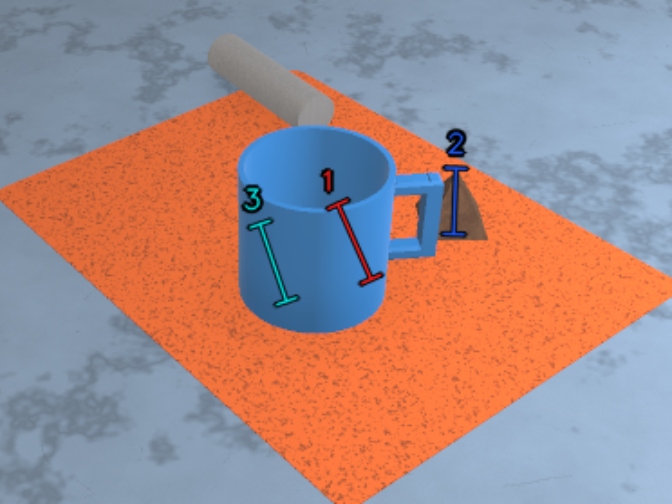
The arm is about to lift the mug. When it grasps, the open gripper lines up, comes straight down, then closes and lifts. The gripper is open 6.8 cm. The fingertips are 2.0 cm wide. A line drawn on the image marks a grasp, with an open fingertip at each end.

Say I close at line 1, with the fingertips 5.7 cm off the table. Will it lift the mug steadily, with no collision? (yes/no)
yes
